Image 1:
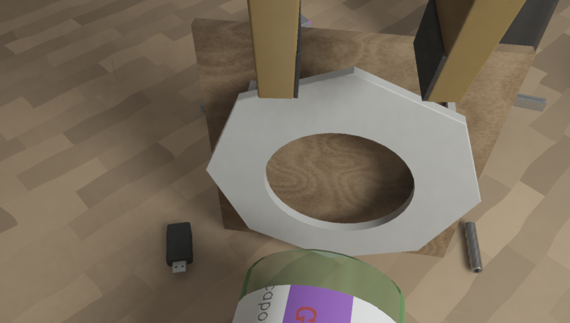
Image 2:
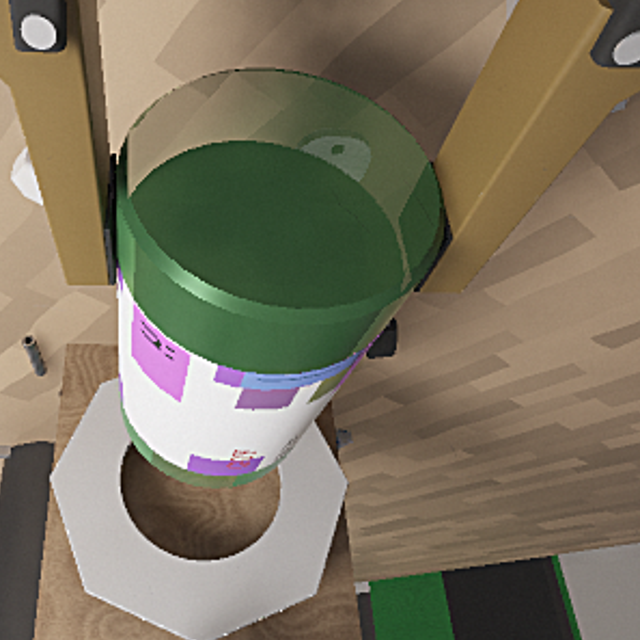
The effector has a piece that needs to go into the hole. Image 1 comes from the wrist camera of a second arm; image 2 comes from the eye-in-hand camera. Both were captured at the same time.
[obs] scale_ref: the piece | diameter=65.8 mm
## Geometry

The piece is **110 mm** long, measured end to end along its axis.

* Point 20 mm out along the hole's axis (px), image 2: (204, 460)
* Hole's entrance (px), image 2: (201, 476)

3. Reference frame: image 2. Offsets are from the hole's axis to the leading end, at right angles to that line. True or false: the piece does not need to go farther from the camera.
True

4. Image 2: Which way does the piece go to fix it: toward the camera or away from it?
Toward the camera, 13.5 mm.
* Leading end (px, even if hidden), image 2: (211, 399)
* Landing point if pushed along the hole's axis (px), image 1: (333, 205)

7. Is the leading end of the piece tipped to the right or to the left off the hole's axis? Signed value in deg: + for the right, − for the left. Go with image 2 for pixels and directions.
-3

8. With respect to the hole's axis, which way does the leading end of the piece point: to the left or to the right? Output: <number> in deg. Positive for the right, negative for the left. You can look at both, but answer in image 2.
-3

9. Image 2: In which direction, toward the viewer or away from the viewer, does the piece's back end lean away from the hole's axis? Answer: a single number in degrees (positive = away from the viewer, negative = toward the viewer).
-1
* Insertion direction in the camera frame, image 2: [-0.02, 0.48, 0.88]
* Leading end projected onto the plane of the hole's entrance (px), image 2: (203, 445)
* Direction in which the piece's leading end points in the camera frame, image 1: [0.20, -0.70, 0.68]
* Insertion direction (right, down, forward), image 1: [0.15, -0.73, 0.67]
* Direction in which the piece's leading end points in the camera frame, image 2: [-0.07, 0.45, 0.89]
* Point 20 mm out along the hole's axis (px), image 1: (333, 223)
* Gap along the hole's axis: 45.9 mm
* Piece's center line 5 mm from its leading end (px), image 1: (321, 304)
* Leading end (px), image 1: (323, 293)
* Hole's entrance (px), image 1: (337, 187)
